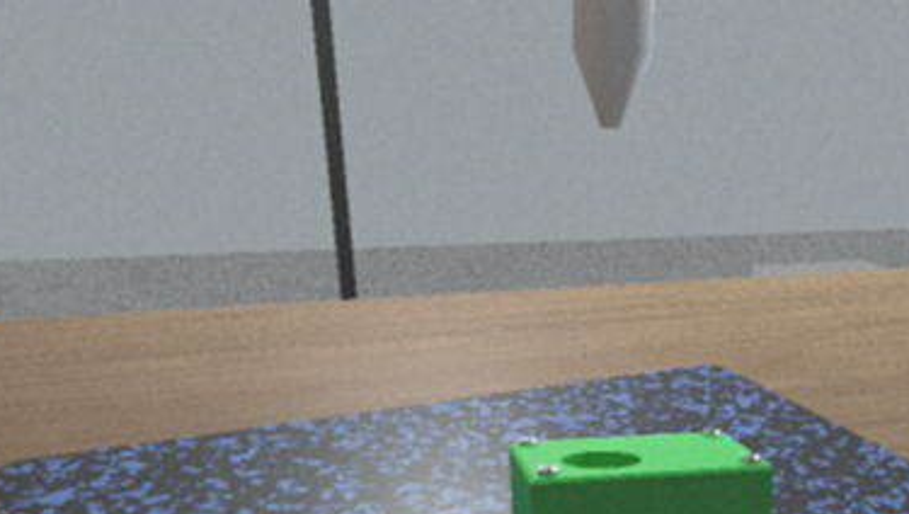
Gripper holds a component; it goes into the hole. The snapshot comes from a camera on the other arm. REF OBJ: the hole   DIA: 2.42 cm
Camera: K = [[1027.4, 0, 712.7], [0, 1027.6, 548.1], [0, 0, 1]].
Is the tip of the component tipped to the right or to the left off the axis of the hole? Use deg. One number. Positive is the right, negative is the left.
-3
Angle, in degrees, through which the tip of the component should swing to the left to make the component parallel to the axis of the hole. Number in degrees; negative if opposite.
-3
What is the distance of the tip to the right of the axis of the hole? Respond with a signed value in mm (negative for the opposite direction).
4.0
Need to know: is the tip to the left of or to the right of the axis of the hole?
right
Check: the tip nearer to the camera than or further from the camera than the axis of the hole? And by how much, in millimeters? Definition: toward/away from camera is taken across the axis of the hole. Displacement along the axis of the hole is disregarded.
Hard to tell from this view: probably between 19.0 mm nearer and 6.0 mm nearer. A closer look or another angle would help.
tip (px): (610, 128)
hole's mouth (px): (601, 459)
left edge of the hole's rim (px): (559, 460)
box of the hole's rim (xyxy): [559, 450, 642, 469]
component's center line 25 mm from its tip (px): (612, 22)
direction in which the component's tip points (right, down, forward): [-0.06, 0.96, 0.27]
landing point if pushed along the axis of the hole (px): (615, 465)
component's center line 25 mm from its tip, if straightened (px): (608, 21)
